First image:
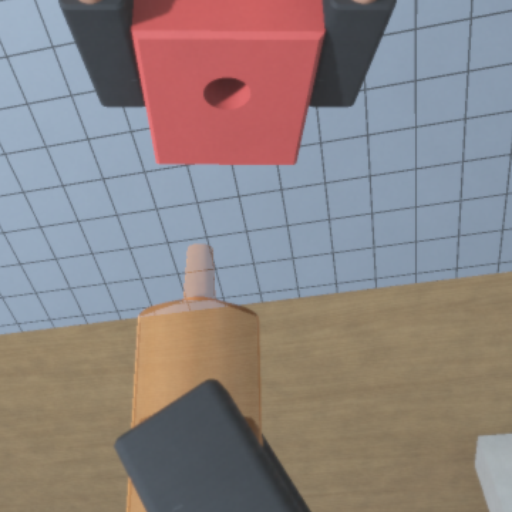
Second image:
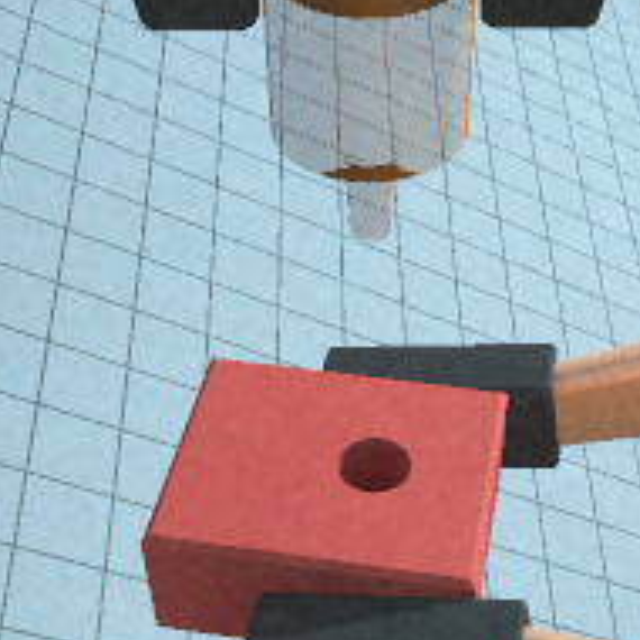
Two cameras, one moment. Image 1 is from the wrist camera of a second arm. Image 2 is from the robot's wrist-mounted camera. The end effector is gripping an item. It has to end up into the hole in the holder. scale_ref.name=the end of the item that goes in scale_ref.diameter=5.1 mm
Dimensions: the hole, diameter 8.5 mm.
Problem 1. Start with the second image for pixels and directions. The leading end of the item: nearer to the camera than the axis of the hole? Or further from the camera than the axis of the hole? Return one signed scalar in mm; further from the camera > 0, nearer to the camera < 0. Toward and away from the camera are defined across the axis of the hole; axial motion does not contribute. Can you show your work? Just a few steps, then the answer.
The second image: tip at (370, 228), hole at (374, 464)
The first image: tip at (200, 249), hole at (226, 94)
Let g be the gap along the axis, d the offset away from the second image's camera, and s the offset to the right in the second image
s ≈ -0.4 mm
In the second image it looks 23.6 mm out along the axis: 0.68 g + 0.73 d = 23.6
In the first image it looks -4.3 mm across the axis (right is positive): -0.99 d - 0.17 s = -4.3
Solving: g = 30.0 mm, d = 4.4 mm
=> 4.4
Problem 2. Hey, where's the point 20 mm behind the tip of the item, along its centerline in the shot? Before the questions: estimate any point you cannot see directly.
(369, 47)
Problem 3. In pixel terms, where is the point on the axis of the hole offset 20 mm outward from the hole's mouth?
(374, 333)
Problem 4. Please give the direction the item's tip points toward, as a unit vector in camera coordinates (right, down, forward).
[0.00, 0.68, 0.74]
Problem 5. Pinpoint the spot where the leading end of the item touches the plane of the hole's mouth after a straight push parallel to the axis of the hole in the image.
(371, 436)
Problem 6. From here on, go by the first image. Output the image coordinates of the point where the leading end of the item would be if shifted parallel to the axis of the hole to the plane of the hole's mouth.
(202, 98)
